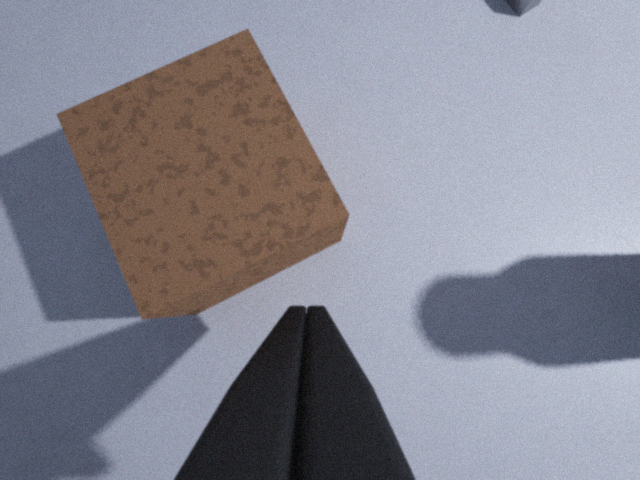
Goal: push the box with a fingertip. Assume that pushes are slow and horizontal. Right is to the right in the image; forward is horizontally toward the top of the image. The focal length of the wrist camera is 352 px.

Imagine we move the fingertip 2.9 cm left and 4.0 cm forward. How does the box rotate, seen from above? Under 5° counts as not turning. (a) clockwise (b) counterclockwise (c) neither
c

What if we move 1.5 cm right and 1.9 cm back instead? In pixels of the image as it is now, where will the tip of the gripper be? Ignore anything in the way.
[355, 380]

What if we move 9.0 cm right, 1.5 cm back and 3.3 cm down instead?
[536, 351]

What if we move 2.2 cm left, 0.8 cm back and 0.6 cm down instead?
[239, 340]

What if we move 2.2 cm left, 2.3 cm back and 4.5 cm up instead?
[170, 462]

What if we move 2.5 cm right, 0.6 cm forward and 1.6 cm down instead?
[377, 296]

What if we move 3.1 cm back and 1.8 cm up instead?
[303, 448]
